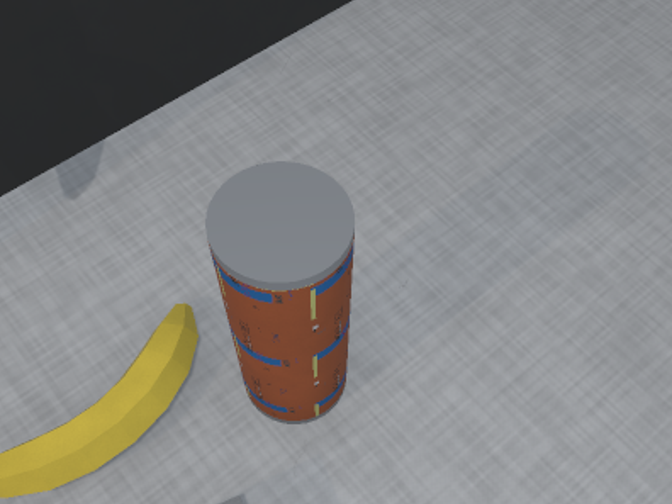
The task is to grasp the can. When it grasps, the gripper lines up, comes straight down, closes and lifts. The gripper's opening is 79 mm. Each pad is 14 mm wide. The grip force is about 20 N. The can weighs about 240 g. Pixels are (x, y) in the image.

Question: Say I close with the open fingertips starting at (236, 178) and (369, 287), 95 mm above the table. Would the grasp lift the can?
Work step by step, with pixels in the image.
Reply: Way in: clear.
The fingers overlap it by 39 mm from their tips.
They meet a corner or a slope.
That's too steep for friction to hold.
Answer: No.
